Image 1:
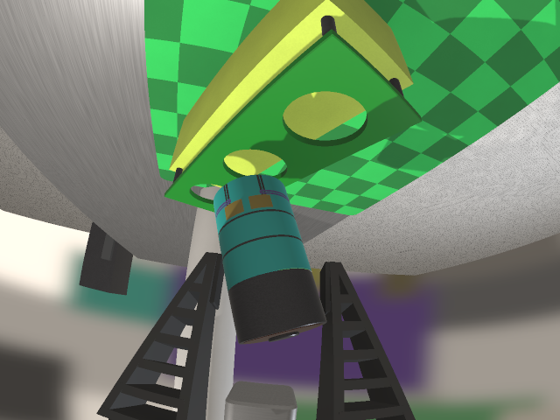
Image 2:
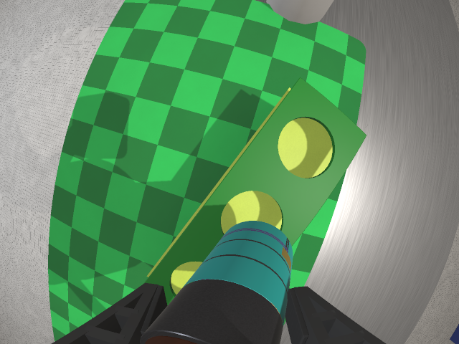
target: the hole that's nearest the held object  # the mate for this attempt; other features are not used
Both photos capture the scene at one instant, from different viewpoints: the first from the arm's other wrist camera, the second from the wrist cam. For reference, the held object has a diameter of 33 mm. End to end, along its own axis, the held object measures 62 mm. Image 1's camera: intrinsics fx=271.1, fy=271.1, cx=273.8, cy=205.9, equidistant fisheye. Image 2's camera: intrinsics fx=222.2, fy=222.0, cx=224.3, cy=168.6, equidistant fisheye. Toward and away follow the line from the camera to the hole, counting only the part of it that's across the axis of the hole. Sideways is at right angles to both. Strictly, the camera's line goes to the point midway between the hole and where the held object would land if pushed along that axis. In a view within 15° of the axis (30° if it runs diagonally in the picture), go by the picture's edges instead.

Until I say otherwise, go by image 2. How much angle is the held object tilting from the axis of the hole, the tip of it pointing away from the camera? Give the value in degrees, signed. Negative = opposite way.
-3
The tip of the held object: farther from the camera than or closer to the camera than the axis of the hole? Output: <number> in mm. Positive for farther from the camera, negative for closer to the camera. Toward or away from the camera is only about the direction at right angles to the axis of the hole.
+8.7
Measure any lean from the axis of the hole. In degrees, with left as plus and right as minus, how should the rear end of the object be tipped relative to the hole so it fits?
-20°
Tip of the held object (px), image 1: x=249, y=197
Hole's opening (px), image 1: x=254, y=167
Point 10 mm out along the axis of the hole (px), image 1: x=252, y=184
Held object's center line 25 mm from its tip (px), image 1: x=261, y=247
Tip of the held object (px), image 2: x=255, y=254
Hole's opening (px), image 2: x=252, y=222
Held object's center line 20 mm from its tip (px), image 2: x=244, y=281
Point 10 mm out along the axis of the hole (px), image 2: x=254, y=227
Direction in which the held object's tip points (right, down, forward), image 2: [0.32, -0.17, 0.93]
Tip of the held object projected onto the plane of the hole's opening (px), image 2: x=251, y=239
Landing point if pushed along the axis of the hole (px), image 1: x=254, y=157
